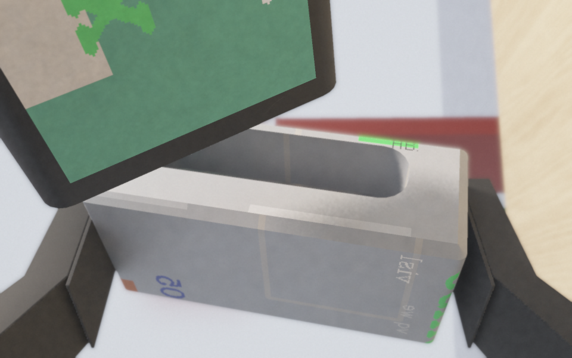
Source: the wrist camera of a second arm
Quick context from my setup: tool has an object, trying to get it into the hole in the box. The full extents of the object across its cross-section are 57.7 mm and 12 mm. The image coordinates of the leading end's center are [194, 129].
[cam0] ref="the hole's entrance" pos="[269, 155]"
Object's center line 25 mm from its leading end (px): [154, 9]
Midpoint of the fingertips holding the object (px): [151, 15]
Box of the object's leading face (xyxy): [39, 62, 334, 207]
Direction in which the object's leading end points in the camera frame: [0.12, 0.66, 0.74]
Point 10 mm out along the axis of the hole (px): [267, 123]
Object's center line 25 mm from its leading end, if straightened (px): [169, 11]
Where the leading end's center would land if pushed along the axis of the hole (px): [207, 192]
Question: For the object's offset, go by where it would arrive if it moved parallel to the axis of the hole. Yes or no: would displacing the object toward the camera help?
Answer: No
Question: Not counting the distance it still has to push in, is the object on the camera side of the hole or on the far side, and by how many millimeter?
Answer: On the camera side, 7.7 mm.
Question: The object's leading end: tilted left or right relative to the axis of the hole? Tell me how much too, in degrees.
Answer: Right, 5°
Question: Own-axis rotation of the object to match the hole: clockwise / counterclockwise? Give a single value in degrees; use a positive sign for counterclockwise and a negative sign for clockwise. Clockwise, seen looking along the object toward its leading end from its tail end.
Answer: -39
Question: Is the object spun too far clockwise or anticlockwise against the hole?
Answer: anticlockwise
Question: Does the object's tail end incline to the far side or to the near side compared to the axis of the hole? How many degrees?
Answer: Far side, 3°
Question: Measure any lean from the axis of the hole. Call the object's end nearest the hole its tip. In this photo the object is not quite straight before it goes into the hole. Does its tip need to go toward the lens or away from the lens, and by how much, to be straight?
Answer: Away from the lens, 3°
